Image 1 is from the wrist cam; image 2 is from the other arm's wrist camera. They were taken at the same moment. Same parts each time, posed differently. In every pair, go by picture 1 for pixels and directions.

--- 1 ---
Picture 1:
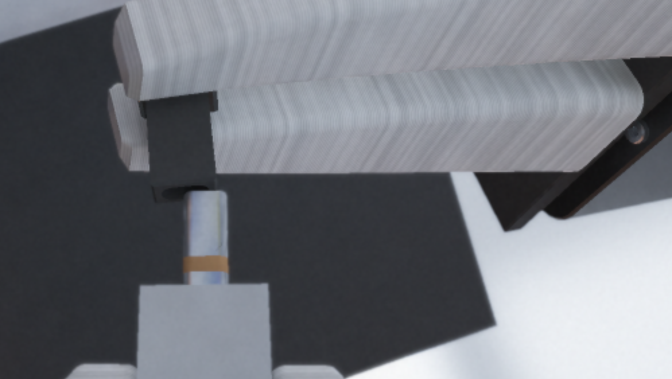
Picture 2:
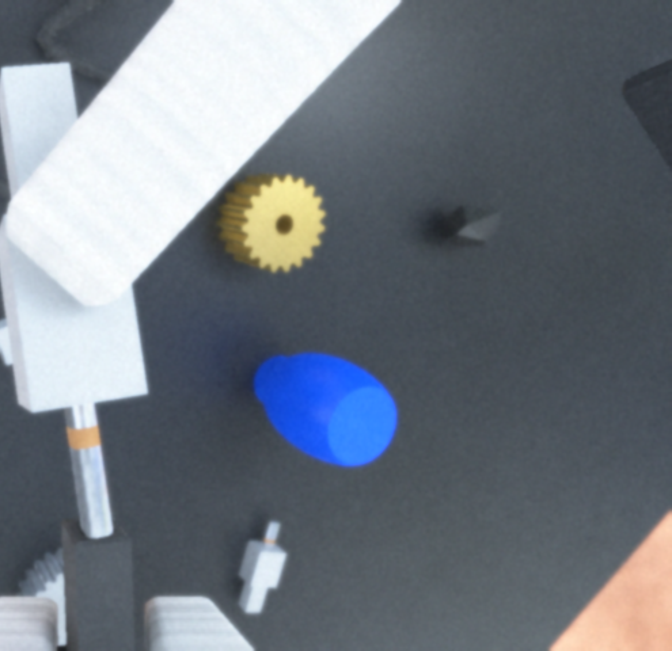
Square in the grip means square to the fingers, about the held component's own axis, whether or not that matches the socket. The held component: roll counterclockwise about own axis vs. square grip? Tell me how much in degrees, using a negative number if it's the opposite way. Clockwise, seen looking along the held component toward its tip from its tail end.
2
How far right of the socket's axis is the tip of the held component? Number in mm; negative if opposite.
3
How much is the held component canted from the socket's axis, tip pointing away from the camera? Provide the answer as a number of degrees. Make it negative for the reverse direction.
-6
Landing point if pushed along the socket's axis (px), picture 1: (204, 191)

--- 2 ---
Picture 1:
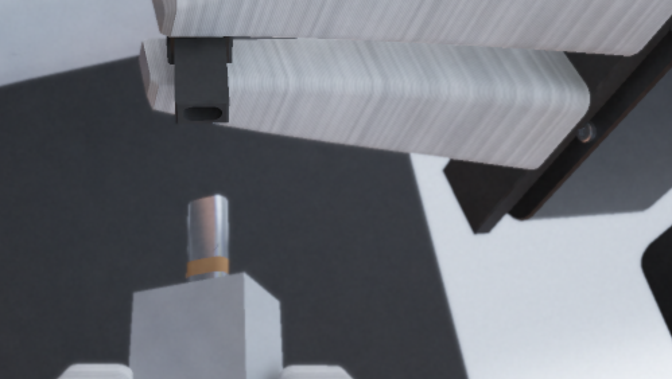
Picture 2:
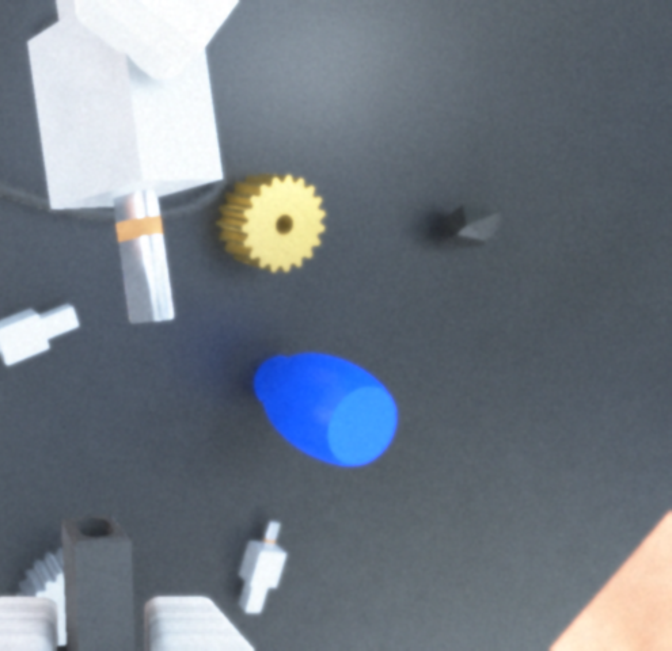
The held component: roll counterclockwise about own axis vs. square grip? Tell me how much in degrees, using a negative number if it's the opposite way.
27
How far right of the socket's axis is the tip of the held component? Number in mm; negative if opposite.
0
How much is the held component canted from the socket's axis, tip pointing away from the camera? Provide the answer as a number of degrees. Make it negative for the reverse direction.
-5
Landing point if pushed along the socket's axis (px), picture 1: (203, 85)

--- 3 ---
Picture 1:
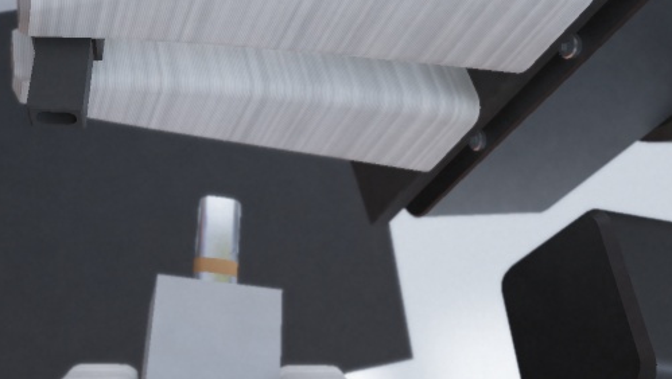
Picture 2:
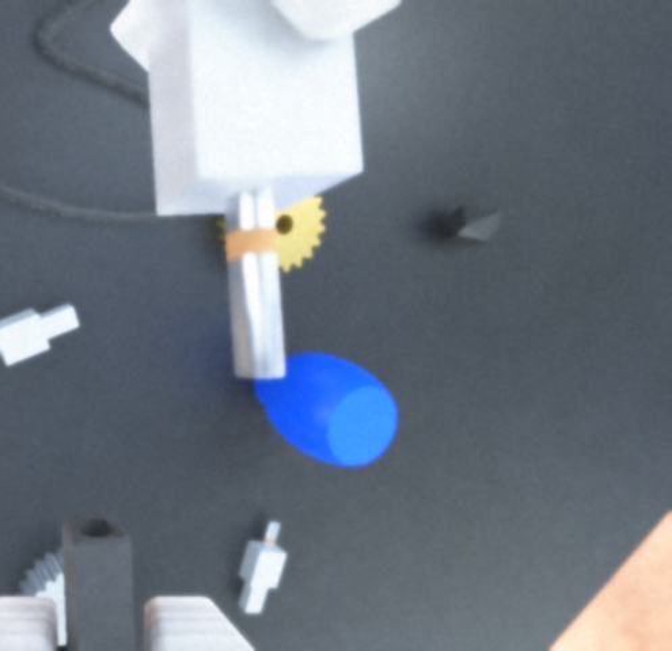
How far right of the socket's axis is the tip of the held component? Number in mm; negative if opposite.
27
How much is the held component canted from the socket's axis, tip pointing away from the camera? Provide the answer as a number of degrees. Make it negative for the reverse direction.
-1
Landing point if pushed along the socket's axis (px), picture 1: (219, 93)

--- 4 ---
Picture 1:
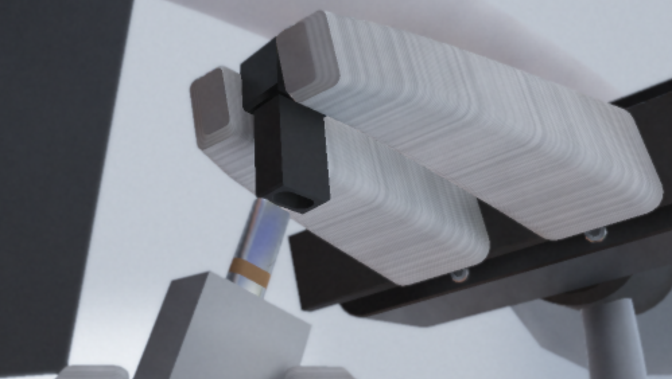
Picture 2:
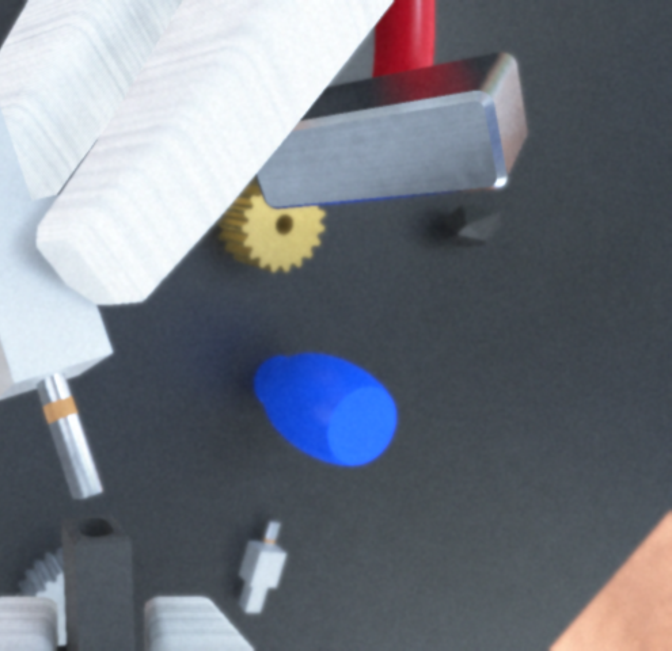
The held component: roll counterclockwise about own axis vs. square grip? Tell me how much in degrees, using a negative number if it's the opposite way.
-29
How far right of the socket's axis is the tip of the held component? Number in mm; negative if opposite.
-3
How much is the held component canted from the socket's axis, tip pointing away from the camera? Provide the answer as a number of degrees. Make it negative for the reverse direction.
-2
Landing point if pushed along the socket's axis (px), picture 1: (271, 192)

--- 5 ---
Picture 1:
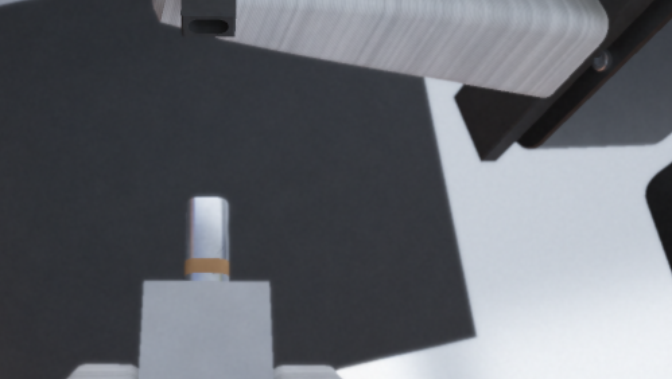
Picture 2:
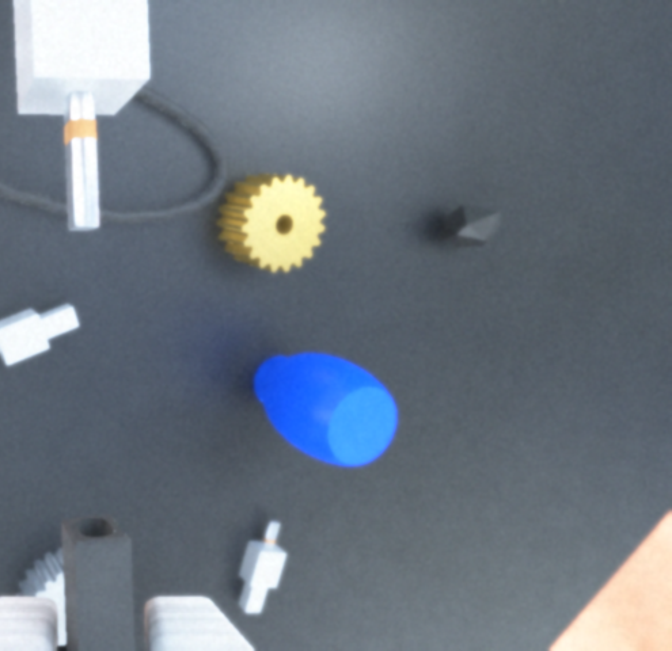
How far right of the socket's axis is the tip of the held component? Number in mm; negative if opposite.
0
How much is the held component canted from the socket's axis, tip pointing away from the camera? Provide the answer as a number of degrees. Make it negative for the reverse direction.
0
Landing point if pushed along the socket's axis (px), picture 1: (208, 26)
